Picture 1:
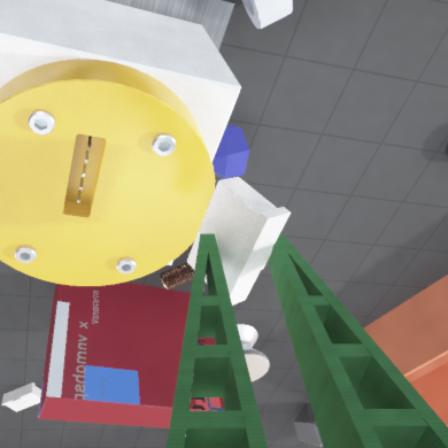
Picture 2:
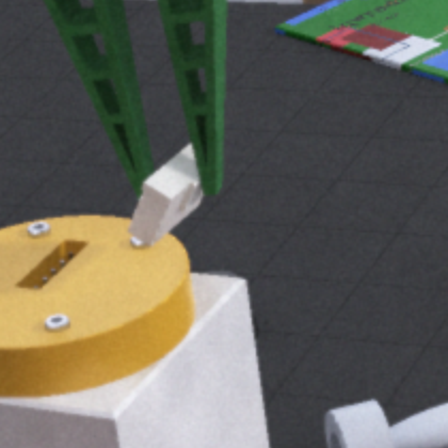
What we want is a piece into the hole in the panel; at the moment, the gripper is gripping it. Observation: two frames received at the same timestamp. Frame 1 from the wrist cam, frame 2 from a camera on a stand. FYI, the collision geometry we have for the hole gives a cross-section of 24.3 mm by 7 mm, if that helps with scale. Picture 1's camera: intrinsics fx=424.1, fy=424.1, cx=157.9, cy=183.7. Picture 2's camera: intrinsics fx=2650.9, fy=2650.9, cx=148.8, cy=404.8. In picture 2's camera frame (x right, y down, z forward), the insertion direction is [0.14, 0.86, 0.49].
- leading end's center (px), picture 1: [211, 220]
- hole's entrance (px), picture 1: [83, 178]
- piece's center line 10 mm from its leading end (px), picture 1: [240, 248]
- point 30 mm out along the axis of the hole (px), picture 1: [76, 270]
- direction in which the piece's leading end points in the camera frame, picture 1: [-0.55, -0.55, 0.62]
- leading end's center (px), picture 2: [163, 218]
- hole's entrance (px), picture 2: [52, 264]
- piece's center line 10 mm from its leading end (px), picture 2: [177, 184]
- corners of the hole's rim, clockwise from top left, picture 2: [13, 286], [64, 239], [90, 242], [39, 289]
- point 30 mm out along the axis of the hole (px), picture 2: [31, 146]
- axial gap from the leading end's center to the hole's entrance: 13 mm
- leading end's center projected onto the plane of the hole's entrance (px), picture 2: [171, 270]
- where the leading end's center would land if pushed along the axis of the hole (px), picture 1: [201, 187]

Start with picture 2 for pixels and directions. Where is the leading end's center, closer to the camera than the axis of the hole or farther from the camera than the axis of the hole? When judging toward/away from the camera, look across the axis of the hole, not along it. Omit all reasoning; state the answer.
closer

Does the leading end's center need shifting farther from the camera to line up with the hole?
yes

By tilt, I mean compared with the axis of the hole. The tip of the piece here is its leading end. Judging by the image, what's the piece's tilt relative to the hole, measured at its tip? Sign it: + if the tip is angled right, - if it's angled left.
-25°

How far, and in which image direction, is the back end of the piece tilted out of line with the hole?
25° to the right

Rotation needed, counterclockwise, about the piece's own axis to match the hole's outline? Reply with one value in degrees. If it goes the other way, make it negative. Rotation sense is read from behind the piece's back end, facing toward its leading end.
1

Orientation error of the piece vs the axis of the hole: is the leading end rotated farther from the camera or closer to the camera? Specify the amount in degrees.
farther, 14°

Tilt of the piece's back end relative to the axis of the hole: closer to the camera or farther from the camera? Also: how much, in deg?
closer, 14°

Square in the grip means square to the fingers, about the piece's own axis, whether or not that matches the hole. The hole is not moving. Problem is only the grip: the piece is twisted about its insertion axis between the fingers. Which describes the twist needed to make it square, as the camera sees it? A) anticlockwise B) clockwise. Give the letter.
A

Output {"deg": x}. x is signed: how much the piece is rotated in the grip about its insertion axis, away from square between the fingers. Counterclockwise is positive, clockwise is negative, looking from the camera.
{"deg": -16}
